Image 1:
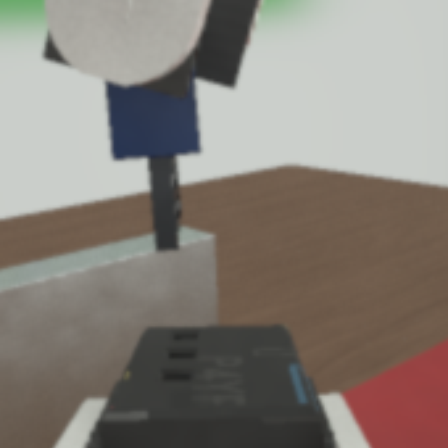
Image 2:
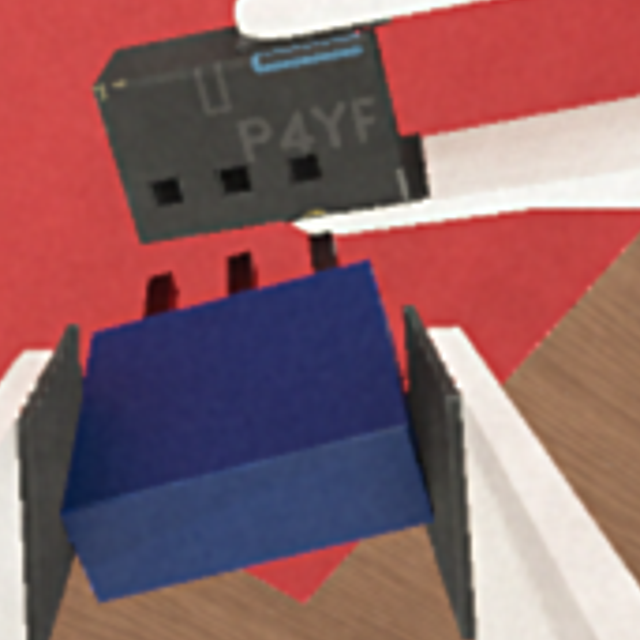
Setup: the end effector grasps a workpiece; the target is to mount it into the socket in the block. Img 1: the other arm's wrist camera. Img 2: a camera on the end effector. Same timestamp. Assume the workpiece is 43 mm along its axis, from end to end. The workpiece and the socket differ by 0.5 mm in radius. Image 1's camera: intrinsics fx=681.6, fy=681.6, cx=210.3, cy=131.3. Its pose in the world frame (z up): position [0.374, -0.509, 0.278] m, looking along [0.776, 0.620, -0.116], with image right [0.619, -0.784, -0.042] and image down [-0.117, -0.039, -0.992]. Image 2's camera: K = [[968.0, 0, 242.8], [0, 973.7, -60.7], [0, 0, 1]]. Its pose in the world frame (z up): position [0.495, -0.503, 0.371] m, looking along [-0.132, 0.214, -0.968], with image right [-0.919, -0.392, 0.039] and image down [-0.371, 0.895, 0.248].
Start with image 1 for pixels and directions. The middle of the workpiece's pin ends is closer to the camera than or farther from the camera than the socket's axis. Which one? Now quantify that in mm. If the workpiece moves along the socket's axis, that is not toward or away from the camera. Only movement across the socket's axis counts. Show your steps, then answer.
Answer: Image 1: leading end at (170, 230), socket at (181, 352)
Image 2: leading end at (242, 263), socket at (235, 182)
Let g be the gap along the axis, d the offset away from image 1's camera, and s the offset to the right in image 1
s ≈ -1.4 mm
In image 1 it looks 20.2 mm out along the axis: 0.96 g + 0.28 d = 20.2
In image 2 it looks 3.6 mm across the axis (right is positive): -0.86 d - 0.51 s = 3.6
Solving: g = 22.0 mm, d = -3.4 mm
Answer: closer, 3.4 mm

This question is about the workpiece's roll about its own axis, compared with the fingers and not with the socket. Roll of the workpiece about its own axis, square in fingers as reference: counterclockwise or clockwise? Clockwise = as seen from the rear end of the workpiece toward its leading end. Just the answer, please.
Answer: counterclockwise

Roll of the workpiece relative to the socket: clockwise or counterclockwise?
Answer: counterclockwise

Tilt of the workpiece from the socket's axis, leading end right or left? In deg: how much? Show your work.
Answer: Leading end at (170, 230)
20 mm back along its center line: (160, 116)
If it were straight, that would be at (167, 115)
The difference has a component of 7.3 px left
At about 5.79 px/mm, that's 7.3 / 5.79 = 1.3 mm
Its rear end leans asin(1.3 / 20) = 4° that way, so its leading end points right
Answer: right, 4°

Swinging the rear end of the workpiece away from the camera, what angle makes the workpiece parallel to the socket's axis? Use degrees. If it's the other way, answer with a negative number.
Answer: 6

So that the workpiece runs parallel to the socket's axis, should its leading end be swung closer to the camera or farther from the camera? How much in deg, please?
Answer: closer, 6°

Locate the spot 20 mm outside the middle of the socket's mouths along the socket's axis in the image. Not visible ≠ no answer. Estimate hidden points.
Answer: (178, 239)

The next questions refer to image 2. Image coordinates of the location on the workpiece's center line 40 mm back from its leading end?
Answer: (247, 498)

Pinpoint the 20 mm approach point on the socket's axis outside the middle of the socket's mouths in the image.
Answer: (219, 252)

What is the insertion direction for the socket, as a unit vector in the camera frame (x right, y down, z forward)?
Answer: [0.11, -0.27, 0.96]

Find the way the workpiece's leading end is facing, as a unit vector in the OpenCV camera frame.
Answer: [-0.01, -0.30, 0.96]

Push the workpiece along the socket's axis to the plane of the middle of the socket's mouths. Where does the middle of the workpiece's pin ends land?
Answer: (257, 185)

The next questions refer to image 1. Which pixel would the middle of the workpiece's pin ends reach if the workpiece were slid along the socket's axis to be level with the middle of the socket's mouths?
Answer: (173, 358)

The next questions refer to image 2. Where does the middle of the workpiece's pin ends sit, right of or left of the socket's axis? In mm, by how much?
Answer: right, 3.6 mm

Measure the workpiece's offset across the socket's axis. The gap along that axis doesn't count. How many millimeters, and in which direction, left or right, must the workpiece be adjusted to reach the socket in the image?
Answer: 3.6 mm, left
